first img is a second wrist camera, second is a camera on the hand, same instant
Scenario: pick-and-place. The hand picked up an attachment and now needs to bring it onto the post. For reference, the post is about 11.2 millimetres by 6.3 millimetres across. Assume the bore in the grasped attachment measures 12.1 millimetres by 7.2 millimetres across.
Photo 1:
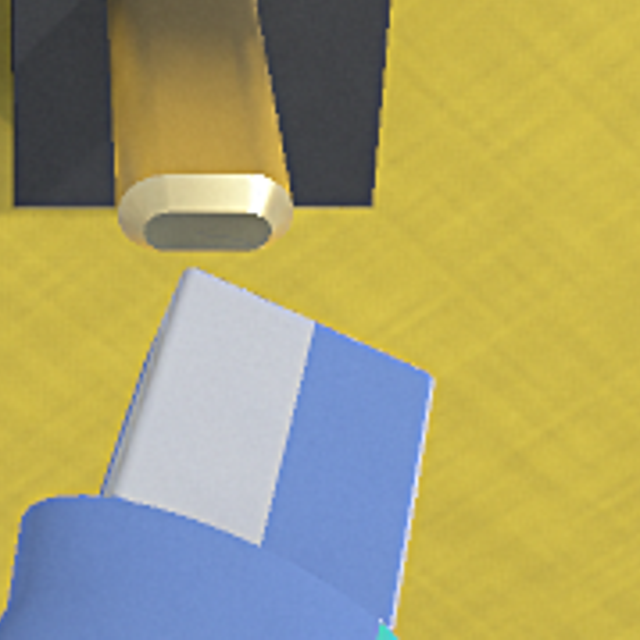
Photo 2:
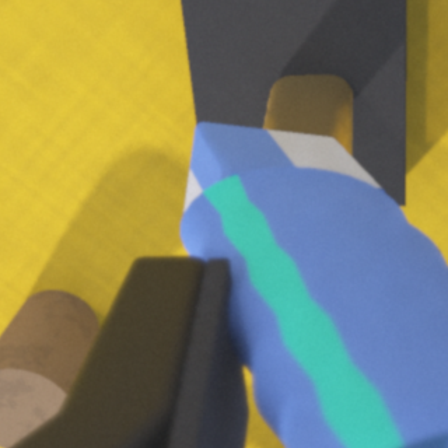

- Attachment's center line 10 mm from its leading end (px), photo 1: x=246, y=517
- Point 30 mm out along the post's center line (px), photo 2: x=288, y=319
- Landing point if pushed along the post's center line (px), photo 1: x=269, y=275

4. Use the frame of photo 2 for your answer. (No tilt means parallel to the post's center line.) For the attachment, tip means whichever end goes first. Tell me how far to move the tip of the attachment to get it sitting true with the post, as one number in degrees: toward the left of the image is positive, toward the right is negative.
-17°

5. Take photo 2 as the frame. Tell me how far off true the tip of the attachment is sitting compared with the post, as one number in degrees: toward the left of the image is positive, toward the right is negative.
17°
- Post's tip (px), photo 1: x=207, y=231
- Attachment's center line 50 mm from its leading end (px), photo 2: x=436, y=430
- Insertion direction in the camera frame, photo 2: [-0.01, -0.60, 0.80]
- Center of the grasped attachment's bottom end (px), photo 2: x=260, y=176
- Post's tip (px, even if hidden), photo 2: x=303, y=176

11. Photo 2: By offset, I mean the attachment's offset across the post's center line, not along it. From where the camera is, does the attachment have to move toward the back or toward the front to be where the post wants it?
back

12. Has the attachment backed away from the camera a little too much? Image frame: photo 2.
No
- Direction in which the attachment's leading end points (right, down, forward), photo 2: [-0.33, -0.50, 0.80]

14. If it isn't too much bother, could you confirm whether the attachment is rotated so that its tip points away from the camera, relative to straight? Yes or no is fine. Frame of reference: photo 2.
Yes

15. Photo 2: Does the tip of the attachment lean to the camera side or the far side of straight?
It leans to the far side, by 8°.
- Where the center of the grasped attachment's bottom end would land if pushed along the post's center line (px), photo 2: x=265, y=147

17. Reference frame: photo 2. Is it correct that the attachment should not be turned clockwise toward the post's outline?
Yes

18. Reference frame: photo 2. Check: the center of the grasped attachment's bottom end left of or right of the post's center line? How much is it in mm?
Left, 4.7 mm

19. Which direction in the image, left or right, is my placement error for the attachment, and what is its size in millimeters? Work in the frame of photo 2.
Left, 4.7 mm
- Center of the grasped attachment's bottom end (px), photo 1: x=284, y=370

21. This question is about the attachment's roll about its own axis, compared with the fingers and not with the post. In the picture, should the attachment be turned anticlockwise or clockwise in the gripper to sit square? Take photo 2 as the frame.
anticlockwise

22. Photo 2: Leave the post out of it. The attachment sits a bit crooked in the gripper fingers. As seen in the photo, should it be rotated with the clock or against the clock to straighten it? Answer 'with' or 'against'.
against
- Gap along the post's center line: 7.6 mm
